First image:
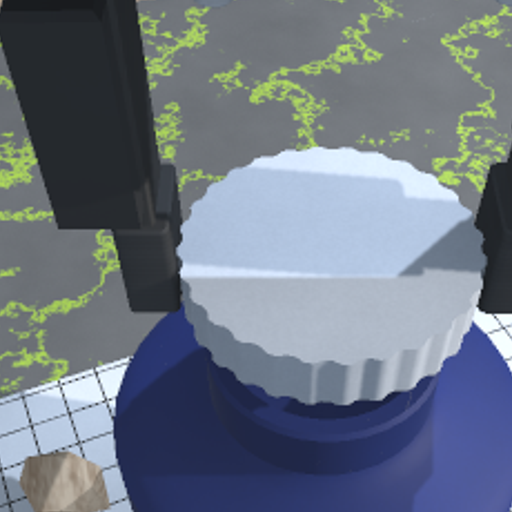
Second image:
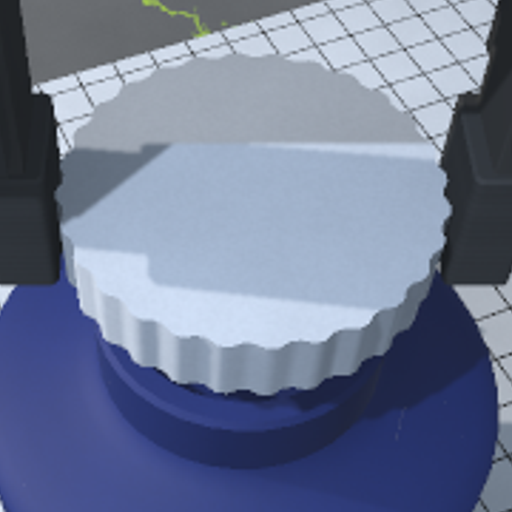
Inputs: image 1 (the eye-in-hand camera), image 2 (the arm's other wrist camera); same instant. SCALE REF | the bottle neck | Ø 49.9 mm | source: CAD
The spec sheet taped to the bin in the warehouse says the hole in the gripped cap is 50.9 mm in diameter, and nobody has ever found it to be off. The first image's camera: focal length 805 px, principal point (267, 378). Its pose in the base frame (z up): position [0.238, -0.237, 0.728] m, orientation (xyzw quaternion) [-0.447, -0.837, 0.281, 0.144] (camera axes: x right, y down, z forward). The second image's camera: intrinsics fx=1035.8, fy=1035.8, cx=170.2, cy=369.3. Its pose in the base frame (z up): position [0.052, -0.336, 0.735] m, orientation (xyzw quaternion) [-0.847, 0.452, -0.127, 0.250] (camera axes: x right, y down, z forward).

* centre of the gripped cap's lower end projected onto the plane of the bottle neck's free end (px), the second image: (242, 297)
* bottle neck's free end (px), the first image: (324, 338)
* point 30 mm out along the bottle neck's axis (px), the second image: (253, 168)
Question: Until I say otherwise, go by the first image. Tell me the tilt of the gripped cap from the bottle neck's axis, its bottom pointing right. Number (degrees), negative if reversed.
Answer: 0.2
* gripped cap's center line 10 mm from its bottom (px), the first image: (330, 249)
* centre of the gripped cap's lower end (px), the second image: (247, 237)
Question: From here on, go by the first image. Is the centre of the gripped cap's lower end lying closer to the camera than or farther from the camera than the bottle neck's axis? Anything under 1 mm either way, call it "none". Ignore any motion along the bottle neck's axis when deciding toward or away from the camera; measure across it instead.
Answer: none
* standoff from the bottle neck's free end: 15 mm
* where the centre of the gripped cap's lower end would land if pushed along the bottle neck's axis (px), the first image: (324, 337)
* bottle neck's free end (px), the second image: (242, 296)
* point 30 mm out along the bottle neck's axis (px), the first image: (332, 231)
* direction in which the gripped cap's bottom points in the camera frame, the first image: [0.01, 0.60, 0.80]
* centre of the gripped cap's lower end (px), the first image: (327, 286)
